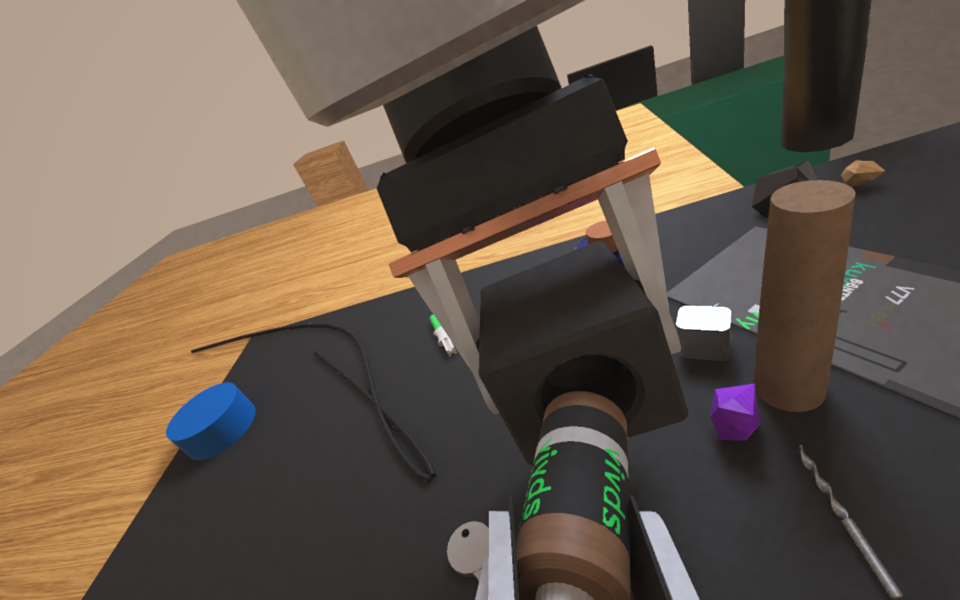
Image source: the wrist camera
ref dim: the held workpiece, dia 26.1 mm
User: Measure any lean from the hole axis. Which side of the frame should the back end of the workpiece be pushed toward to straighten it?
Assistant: Right
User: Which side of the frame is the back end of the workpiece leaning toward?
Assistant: Left
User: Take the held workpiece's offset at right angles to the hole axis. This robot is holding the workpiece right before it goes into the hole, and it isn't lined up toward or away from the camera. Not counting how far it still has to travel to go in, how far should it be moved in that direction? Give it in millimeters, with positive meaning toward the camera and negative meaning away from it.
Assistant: +5.1 mm
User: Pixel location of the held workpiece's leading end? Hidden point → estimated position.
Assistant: (585, 419)
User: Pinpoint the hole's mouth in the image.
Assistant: (589, 398)
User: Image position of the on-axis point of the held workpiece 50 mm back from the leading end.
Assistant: (569, 569)
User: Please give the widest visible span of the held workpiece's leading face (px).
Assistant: 70 px
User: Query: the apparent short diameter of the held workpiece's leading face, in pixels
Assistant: 51 px
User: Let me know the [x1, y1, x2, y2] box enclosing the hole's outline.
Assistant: [541, 358, 638, 435]
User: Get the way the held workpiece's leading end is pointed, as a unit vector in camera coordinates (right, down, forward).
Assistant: [0.28, -0.45, 0.85]
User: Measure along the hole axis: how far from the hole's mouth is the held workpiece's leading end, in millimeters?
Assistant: 3.1 mm
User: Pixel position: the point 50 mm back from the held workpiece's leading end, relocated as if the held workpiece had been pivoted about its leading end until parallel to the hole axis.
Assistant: (631, 576)
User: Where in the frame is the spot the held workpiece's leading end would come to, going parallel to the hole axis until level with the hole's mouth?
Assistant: (583, 413)
